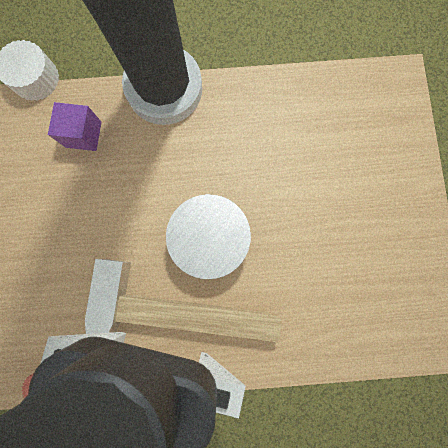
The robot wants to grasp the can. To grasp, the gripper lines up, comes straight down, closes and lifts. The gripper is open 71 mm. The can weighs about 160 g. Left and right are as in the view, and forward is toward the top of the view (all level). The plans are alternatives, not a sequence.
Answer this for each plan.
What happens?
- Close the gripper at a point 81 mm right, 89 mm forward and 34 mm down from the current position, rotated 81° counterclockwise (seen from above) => It slips out as the fingers close.
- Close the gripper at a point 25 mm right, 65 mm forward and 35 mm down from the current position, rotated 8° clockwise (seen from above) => It slips out as the fingers close.
